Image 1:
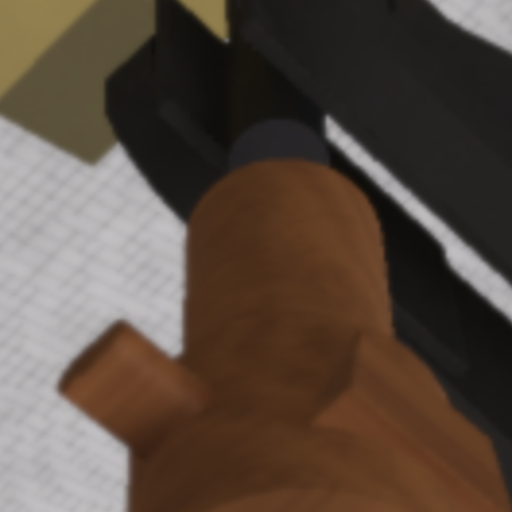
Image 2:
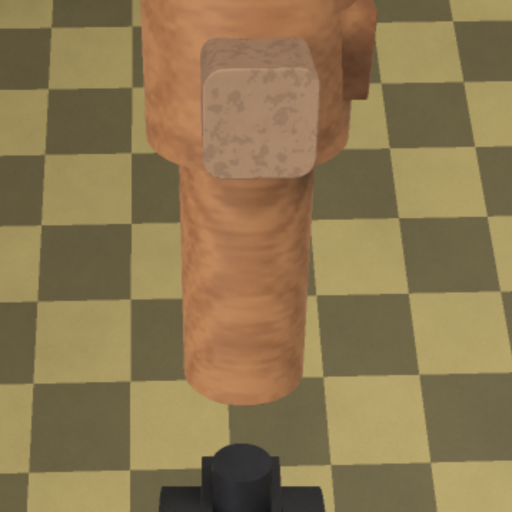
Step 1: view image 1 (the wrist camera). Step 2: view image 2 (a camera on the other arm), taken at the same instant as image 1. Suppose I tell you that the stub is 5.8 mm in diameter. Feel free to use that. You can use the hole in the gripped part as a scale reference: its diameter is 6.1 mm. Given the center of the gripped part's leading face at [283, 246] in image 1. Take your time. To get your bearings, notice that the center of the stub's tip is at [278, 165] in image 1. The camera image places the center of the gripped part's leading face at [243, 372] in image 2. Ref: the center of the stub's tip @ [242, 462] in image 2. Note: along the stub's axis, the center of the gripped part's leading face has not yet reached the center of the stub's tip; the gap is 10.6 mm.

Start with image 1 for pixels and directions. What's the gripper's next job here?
It's lined up and straight, so slide it straight on.

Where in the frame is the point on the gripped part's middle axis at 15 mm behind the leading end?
[289, 378]

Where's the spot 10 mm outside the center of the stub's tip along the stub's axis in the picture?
[282, 241]

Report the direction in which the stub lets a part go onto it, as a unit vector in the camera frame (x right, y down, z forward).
[-0.01, -0.52, 0.85]

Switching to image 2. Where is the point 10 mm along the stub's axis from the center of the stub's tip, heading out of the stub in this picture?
[243, 377]

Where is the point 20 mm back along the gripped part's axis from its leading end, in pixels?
[246, 166]

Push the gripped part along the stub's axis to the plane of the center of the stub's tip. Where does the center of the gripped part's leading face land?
[242, 462]

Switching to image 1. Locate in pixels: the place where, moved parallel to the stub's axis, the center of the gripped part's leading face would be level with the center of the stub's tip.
[278, 165]
